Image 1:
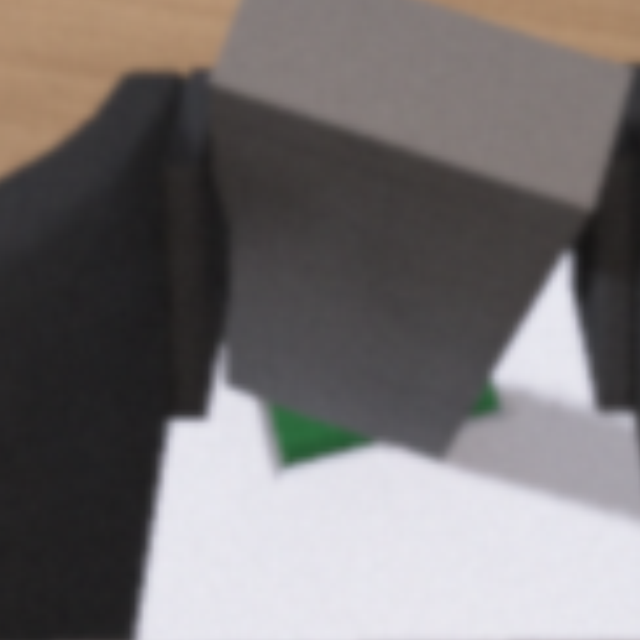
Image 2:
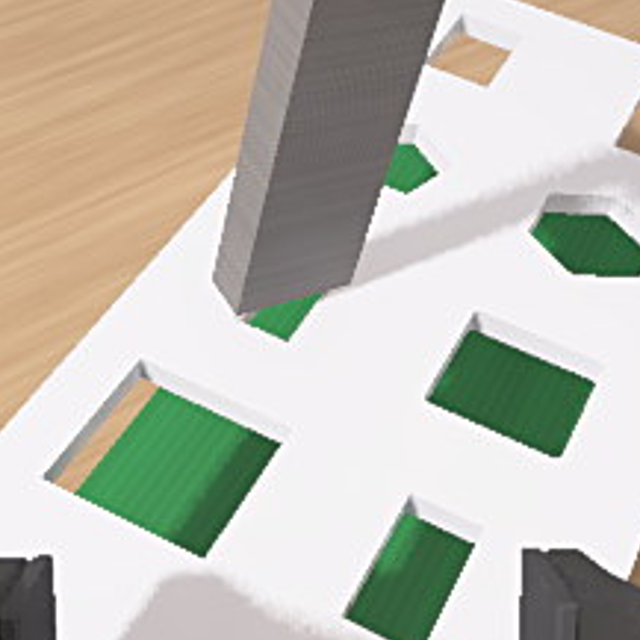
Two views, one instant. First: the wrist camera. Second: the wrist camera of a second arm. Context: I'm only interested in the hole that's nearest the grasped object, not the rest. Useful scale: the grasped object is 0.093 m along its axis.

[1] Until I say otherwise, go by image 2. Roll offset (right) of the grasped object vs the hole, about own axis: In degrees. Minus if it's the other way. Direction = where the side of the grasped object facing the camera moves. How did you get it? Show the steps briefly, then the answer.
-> Across its tip, its midline runs from [223, 298] to [337, 267]
Matched to the hole, that would run from [250, 321] to [311, 246]
So it's rolled about 33° left
So: -33
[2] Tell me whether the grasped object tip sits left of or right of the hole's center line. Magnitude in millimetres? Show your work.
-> Tip at [281, 282], hole at [295, 286]
Gap along the axis ≈ 2.8 mm
Pushed straight in, it lands at [280, 294]
Its miss has a component of 14.2 px left
Scale that way ≈ 6.34 px/mm
Offset = 14.2 / 6.34 = 2.2 mm
So: left, 2.2 mm
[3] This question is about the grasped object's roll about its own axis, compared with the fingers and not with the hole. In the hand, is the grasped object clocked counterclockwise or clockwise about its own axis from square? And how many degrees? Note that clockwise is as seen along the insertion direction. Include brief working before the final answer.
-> Across its tip, its midline runs from [223, 298] to [337, 267]
Square in the fingers, that would run from [237, 312] to [323, 254]
So it's rolled about 19° clockwise
So: clockwise, 19°
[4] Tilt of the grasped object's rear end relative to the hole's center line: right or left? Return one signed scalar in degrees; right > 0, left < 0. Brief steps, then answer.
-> Tip at [281, 282]
30 mm back along its center line: [324, 129]
If it were straight, that would be at [300, 127]
The difference has a component of 23.5 px right
At about 7.29 px/mm, that's 23.5 / 7.29 = 3.2 mm
Its rear end leans asin(3.2 / 30) = 6° that way, so its tip points left
So: +6
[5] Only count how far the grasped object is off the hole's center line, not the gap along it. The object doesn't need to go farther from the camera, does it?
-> Yes, it does.
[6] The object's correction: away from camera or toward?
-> Away from the camera.
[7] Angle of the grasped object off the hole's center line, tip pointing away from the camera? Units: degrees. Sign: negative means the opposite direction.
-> -1
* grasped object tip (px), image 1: [346, 382]
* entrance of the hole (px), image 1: [382, 393]
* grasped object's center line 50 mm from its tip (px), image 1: [376, 260]
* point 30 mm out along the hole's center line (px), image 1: [374, 303]
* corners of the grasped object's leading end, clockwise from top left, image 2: [211, 280], [324, 250], [350, 284], [236, 316]
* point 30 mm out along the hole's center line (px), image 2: [316, 135]
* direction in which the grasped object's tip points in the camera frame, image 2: [-0.20, 0.64, 0.74]
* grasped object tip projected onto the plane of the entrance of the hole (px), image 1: [347, 389]
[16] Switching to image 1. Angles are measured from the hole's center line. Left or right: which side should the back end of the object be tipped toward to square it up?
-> Left
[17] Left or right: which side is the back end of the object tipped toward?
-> Right
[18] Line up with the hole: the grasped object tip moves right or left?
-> right
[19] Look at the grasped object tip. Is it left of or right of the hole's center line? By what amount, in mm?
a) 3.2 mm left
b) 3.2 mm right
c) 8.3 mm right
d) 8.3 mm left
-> a
